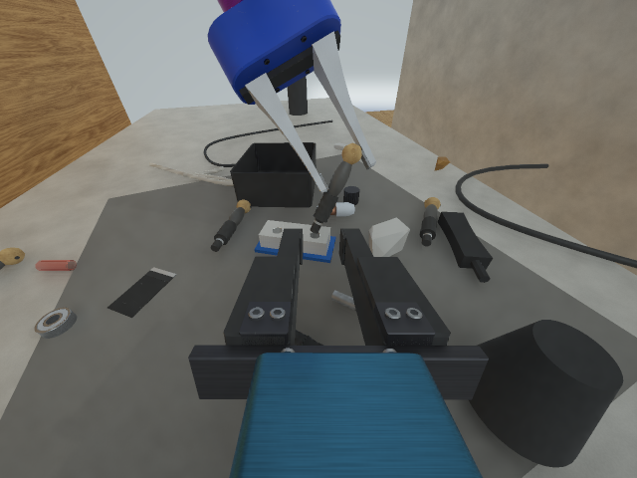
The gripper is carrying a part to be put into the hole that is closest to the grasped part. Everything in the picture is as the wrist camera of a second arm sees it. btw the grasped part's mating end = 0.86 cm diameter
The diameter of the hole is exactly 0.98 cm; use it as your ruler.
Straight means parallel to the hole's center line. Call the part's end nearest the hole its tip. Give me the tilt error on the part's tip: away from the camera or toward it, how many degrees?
Toward the camera, 21°
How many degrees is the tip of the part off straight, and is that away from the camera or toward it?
21°, toward the camera
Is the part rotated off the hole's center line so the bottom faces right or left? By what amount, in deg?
26 deg left
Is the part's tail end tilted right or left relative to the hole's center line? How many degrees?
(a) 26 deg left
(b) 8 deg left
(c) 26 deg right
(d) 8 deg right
c
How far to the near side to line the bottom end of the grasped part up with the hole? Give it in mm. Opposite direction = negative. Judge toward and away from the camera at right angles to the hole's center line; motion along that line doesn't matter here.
+1
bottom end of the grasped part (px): [313, 231]
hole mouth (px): [315, 235]
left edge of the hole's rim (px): [310, 235]
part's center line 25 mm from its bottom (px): [325, 208]
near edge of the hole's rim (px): [315, 238]
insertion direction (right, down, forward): [0.03, 0.79, 0.62]
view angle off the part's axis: 75 deg
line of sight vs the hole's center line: 51 deg
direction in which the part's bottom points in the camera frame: [-0.42, 0.87, 0.27]
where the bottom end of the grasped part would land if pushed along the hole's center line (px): [313, 234]
